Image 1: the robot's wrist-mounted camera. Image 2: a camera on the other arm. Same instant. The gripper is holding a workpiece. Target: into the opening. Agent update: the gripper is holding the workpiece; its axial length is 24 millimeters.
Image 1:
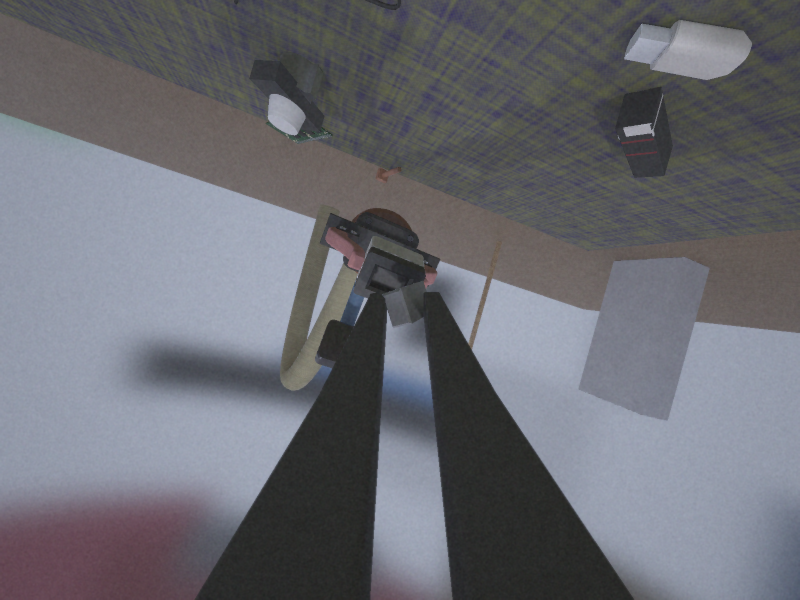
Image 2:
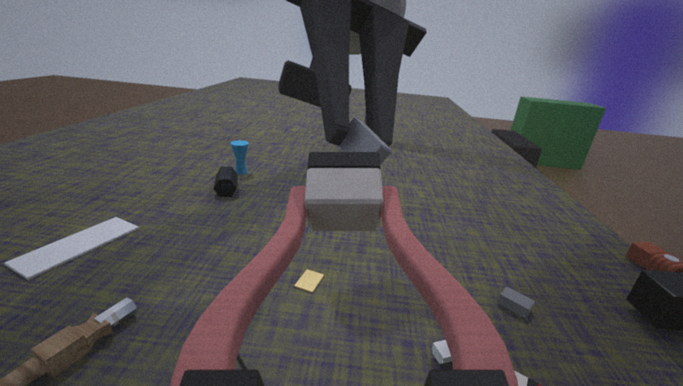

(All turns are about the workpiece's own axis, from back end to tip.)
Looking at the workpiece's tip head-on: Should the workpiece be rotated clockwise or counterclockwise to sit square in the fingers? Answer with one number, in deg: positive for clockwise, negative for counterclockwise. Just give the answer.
-18
